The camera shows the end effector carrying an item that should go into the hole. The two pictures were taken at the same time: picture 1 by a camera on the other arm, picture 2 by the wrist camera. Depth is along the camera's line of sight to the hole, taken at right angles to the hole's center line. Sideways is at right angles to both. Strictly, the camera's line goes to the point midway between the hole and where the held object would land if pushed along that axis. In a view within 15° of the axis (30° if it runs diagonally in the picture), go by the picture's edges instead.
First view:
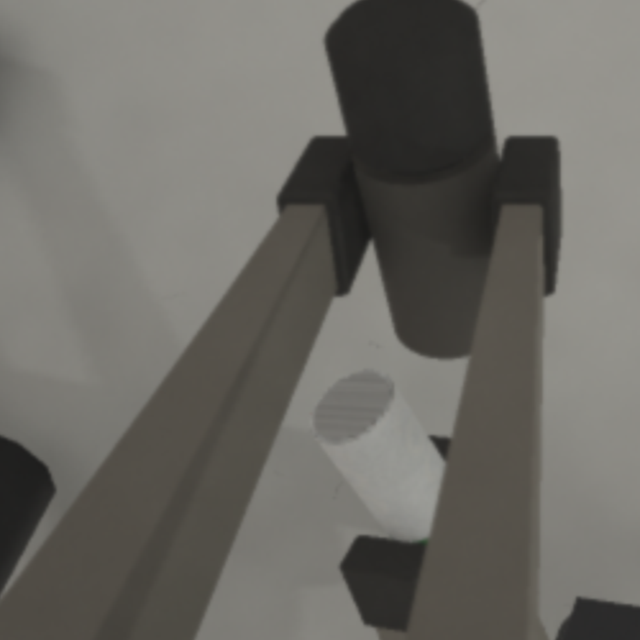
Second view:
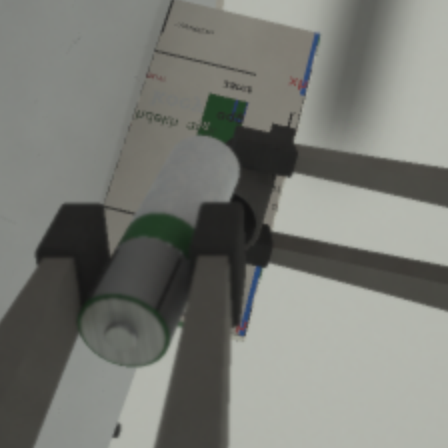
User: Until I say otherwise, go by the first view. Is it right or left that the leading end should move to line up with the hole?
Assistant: Right

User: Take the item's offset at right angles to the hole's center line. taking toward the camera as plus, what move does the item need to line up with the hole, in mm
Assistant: +12 mm
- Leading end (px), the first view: (351, 404)
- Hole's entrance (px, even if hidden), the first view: (457, 313)
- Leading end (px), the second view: (204, 166)
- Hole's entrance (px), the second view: (223, 222)
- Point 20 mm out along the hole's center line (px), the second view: (209, 256)
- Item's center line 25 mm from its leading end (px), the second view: (169, 237)
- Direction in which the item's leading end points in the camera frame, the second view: [0.13, -0.51, 0.85]
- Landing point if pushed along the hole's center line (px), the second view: (223, 134)
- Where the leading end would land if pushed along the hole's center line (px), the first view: (318, 294)
